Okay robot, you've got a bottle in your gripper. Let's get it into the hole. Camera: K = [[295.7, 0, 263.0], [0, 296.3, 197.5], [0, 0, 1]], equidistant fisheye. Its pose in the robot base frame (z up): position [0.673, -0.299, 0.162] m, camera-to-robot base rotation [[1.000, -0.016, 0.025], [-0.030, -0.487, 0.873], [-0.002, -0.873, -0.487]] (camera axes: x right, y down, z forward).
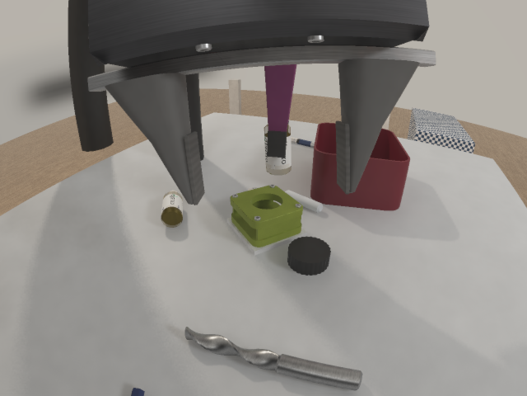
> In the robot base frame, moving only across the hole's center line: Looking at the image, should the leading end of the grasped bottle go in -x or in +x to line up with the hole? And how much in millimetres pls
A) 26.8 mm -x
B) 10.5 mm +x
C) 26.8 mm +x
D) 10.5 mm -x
D
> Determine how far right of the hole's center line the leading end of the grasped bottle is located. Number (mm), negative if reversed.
10.6
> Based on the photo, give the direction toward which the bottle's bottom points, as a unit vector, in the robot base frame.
[0.05, -0.03, -1.00]
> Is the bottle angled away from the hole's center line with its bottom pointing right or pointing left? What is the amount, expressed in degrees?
Right, 3°
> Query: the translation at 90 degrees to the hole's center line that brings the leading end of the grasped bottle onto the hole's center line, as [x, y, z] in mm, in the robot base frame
[-10.5, 1.6, 0.0]
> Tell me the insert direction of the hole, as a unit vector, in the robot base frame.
[0.00, 0.00, -1.00]
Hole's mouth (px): [266, 200]
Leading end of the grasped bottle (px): [278, 171]
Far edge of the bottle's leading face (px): [278, 167]
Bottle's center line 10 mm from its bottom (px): [278, 160]
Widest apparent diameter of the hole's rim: 32 px
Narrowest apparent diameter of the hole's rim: 16 px
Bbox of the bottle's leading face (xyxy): [268, 167, 289, 175]
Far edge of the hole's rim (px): [267, 193]
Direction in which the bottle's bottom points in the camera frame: [0.05, 0.89, 0.46]
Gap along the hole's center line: 31.1 mm
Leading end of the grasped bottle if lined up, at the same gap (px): [266, 170]
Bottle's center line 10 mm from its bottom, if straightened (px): [278, 160]
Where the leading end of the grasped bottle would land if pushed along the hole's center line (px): [278, 201]
